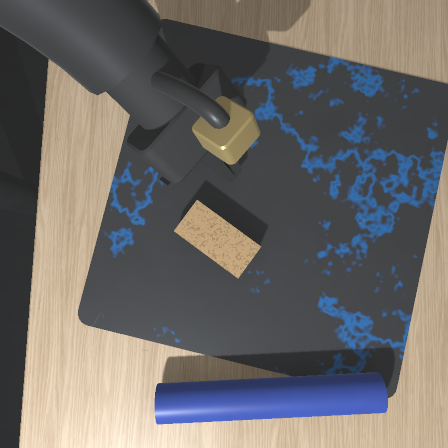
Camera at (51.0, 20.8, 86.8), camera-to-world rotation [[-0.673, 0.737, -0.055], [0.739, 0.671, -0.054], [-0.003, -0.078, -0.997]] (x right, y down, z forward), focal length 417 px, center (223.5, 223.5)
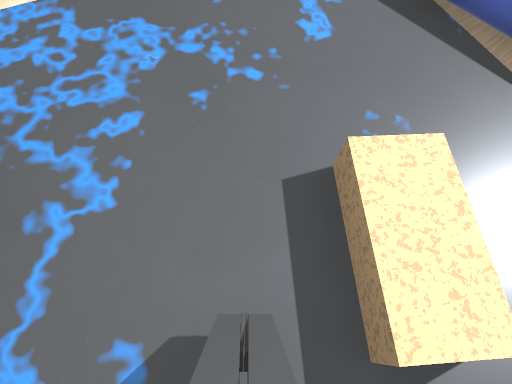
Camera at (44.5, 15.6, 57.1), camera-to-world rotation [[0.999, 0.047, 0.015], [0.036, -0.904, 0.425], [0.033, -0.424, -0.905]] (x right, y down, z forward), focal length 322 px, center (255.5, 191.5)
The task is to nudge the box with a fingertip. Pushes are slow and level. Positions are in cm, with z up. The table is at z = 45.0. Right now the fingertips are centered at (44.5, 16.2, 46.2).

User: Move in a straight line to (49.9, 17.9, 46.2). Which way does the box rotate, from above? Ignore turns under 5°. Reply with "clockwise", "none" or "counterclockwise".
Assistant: counterclockwise

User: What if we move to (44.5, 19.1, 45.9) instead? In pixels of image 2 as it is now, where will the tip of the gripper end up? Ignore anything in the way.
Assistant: (248, 236)

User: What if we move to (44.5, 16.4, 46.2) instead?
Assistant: (244, 316)

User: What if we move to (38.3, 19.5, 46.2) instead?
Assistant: (74, 213)
